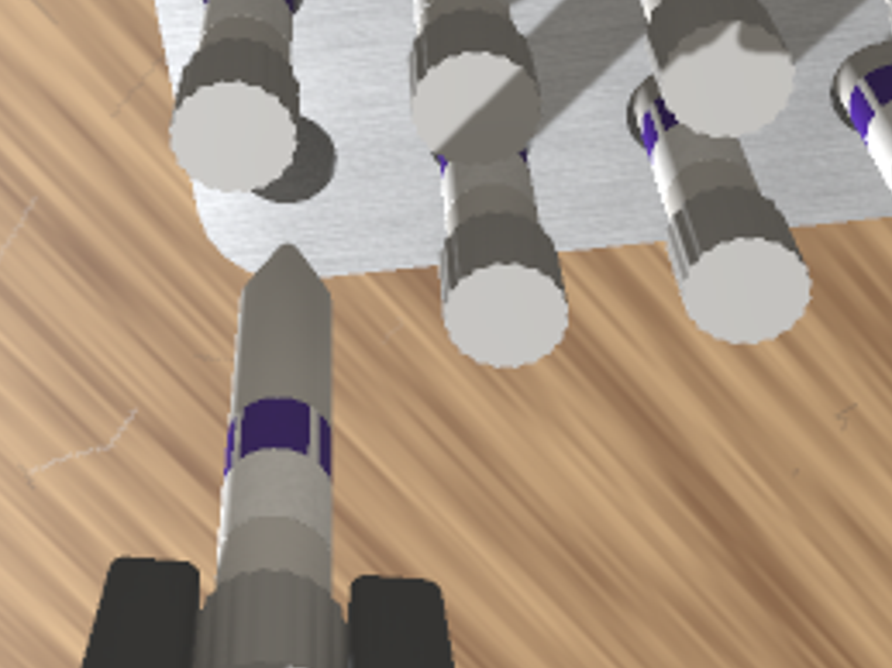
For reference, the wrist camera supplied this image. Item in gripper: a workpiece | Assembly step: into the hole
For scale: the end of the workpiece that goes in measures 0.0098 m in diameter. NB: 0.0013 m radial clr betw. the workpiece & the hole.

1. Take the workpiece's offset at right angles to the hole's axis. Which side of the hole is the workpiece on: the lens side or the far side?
the far side
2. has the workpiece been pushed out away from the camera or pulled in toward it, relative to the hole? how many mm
pushed out away from the camera, 2.8 mm
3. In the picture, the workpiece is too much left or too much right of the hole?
Too much right
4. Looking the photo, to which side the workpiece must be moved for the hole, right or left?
Left
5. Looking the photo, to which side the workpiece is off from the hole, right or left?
Right
